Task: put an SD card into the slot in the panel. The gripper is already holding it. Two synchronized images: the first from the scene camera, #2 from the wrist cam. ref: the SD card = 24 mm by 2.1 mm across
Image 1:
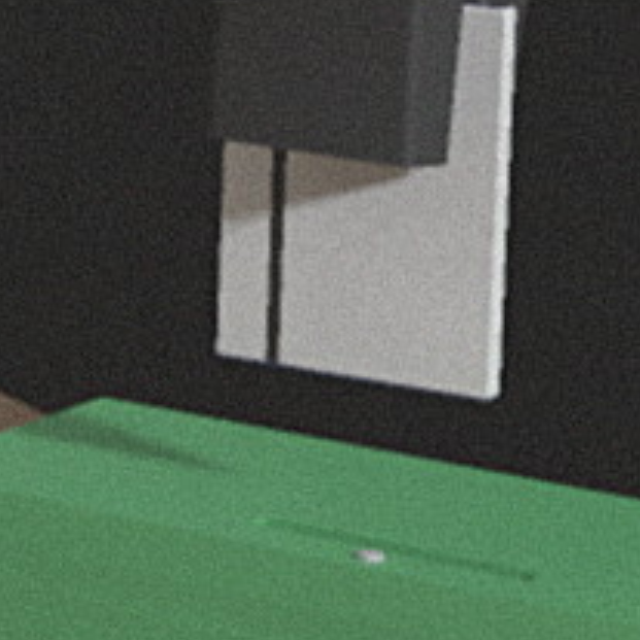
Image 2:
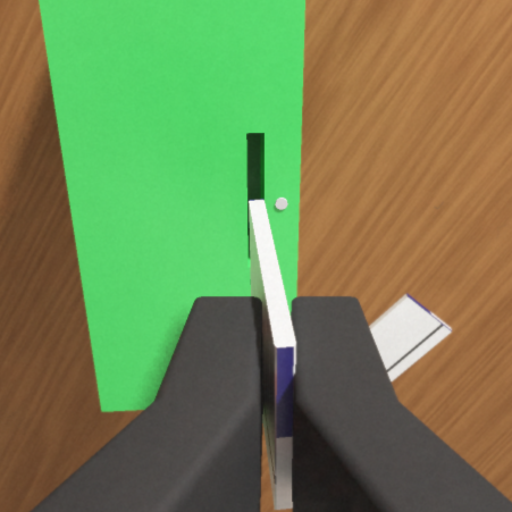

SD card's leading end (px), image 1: (354, 377)
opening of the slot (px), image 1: (392, 547)
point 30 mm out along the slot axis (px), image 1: (414, 188)
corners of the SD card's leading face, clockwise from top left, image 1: (218, 357), (229, 352), (497, 398), (486, 403)
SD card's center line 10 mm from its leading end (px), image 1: (359, 259)
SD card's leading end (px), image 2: (257, 270)
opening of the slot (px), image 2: (255, 203)
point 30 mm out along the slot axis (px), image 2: (267, 312)
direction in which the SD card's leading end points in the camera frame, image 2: [-0.12, -0.46, 0.88]
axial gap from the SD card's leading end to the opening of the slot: 13.5 mm
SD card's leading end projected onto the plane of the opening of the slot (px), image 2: (253, 227)
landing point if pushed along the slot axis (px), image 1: (344, 536)
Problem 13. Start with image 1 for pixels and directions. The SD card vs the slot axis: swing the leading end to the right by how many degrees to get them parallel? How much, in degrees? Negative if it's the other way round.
-1
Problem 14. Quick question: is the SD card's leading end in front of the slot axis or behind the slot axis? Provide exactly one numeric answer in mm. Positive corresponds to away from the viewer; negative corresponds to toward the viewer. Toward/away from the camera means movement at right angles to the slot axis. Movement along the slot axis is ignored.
2.2
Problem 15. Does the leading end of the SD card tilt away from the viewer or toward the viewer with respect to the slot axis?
away
